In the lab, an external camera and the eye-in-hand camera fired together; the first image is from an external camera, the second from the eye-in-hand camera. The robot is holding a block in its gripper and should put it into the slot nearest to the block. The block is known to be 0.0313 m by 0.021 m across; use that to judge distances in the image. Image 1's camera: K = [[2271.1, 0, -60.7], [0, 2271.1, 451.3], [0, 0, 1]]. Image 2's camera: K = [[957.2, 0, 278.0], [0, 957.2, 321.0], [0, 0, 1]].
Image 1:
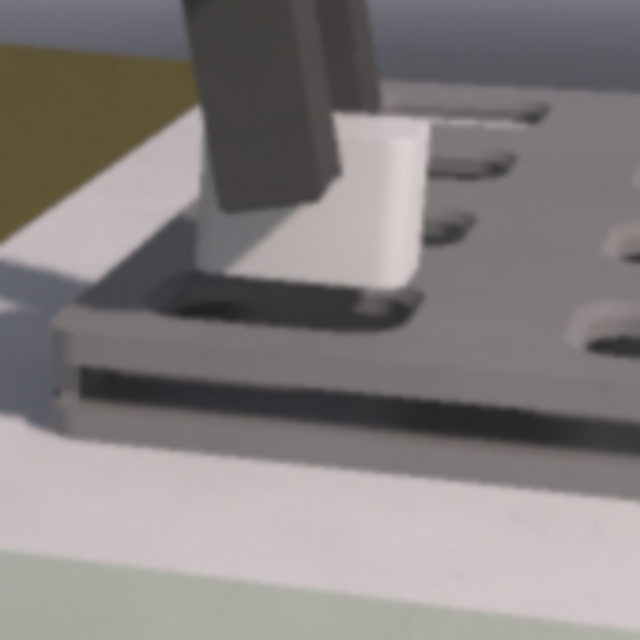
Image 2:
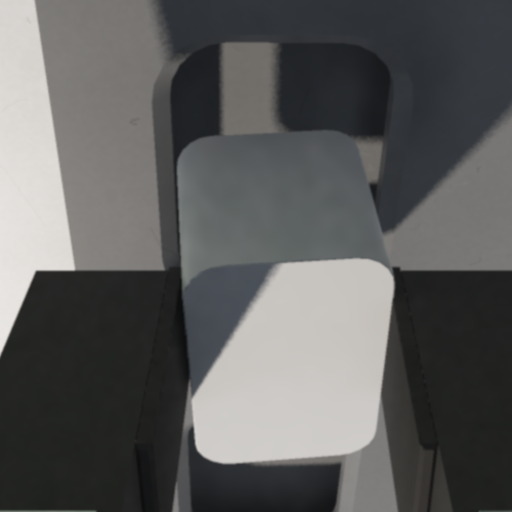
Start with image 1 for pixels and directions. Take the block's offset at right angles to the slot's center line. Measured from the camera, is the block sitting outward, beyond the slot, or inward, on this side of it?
Inward
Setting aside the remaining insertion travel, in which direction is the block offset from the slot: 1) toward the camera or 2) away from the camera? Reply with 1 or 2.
1
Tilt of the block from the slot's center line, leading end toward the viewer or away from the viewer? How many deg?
toward, 2 deg
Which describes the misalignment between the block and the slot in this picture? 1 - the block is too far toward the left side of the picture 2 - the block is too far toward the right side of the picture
2
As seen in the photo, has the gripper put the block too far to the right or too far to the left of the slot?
It has put it too far to the right.
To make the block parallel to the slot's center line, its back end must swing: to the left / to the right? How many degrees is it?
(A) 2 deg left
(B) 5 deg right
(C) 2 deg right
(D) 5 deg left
A
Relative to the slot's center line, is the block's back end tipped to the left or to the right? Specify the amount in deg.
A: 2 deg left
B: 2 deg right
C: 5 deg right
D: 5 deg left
B
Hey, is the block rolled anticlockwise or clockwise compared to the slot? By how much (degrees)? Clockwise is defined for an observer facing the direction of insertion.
anticlockwise, 2 deg
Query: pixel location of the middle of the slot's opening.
(283, 299)
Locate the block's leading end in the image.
(307, 266)
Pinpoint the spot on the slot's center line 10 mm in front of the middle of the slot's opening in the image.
(285, 235)
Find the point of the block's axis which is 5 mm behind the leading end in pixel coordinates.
(309, 233)
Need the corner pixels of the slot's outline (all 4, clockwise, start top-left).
(143, 311), (189, 268), (419, 287), (387, 333)
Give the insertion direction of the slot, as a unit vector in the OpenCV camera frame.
[0.02, 0.94, 0.33]
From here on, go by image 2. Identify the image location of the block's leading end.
(269, 240)
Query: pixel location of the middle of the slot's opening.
(280, 186)
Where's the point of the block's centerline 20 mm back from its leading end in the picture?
(286, 359)
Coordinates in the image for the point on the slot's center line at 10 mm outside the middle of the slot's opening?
(284, 237)
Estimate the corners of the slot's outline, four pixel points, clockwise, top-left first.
(166, 51), (403, 51), (370, 294), (179, 296)
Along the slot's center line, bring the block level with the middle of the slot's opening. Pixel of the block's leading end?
(267, 210)
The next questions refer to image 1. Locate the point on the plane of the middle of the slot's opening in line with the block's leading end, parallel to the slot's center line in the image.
(305, 304)
